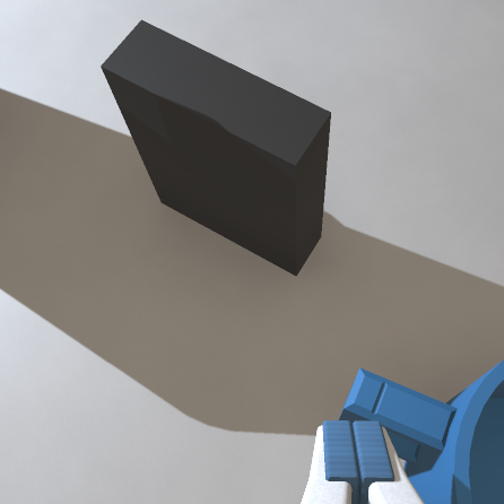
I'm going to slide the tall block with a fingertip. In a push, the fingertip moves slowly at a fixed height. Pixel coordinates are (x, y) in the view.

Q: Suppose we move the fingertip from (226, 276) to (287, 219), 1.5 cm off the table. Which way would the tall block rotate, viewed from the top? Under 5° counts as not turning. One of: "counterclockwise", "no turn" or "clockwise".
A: counterclockwise
